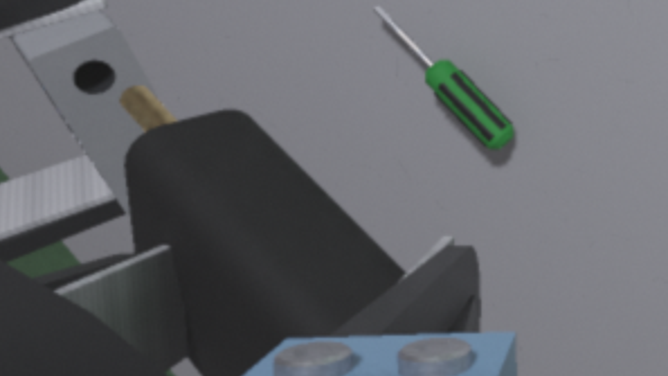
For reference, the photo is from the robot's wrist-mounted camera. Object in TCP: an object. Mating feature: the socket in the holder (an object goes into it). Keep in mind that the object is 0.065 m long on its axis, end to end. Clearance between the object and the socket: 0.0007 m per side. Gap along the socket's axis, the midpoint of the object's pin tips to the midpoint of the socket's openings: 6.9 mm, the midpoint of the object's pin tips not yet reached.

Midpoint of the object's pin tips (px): (138, 145)
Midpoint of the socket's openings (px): (124, 126)
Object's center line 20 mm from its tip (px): (202, 216)
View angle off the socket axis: 27 deg
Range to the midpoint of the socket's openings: 18.4 cm
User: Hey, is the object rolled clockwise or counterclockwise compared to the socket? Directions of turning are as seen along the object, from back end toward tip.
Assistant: Clockwise
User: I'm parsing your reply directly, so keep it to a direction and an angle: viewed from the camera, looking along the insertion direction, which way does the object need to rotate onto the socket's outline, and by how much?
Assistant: counterclockwise 16°
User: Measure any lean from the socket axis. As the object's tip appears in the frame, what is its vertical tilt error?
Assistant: Tip tilted up
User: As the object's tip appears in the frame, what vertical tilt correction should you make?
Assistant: Tip tilted down
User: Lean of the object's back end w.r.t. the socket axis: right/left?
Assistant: Right
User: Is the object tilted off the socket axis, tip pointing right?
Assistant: No
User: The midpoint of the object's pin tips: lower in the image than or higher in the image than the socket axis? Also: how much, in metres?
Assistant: 0.0005 m lower
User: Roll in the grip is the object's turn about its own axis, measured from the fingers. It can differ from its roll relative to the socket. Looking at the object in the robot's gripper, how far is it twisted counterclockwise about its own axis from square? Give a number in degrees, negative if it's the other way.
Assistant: -17
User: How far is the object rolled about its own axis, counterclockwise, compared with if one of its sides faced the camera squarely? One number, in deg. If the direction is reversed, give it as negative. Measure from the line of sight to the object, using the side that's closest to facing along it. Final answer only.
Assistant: -25
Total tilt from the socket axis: 14 deg
